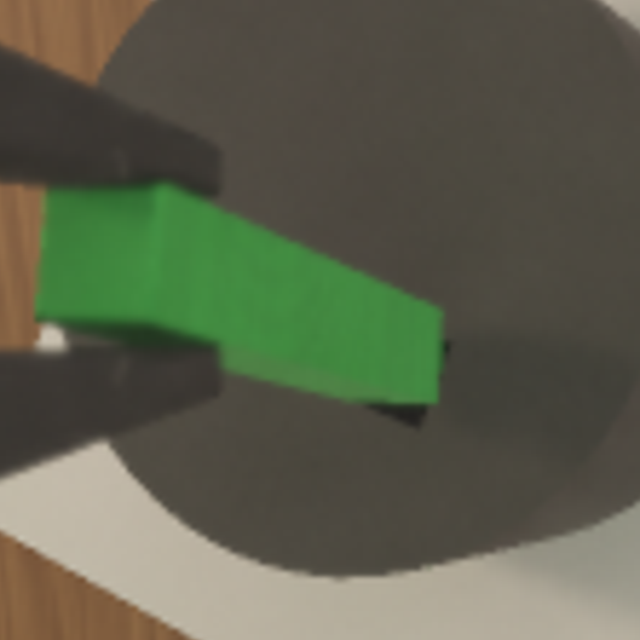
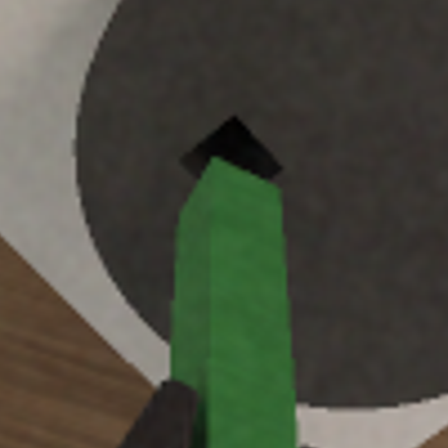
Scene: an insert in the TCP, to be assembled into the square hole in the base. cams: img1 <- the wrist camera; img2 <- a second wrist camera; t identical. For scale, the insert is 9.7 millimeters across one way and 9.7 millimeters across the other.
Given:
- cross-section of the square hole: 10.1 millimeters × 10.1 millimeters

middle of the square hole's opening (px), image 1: (395, 369)
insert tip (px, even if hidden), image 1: (397, 356)
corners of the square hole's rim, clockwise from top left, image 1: (372, 310), (451, 343), (419, 430), (341, 395)
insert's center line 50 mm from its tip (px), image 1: (179, 281)
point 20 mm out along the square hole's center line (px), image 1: (314, 365)
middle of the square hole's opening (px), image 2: (231, 164)
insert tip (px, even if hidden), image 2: (229, 200)
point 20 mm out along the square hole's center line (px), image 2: (222, 225)
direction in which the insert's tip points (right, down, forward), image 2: [-0.08, -0.49, 0.87]
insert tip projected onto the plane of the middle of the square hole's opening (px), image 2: (231, 184)
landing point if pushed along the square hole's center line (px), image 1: (417, 357)

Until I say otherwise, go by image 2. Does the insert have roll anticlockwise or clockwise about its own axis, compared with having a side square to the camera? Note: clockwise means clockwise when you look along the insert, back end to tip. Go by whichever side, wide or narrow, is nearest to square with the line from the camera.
clockwise

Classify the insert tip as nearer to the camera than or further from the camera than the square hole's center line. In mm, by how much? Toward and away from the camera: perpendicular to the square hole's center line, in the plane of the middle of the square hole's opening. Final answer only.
further, 2.8 mm

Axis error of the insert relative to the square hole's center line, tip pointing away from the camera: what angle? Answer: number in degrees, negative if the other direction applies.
-5

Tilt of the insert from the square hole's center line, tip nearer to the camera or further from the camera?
nearer

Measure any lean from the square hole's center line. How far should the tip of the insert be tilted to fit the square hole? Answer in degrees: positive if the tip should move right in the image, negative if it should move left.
+3°

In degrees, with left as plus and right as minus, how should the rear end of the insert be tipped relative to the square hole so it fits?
+3°

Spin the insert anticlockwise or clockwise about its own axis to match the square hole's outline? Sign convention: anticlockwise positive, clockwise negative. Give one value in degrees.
-20

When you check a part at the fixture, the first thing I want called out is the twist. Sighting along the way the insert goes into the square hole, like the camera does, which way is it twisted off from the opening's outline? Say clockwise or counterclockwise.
counterclockwise

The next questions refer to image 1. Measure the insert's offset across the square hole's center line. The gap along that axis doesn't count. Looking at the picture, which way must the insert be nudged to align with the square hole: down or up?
Down

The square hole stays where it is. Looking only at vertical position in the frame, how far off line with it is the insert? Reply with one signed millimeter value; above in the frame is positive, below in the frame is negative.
+1.4 mm
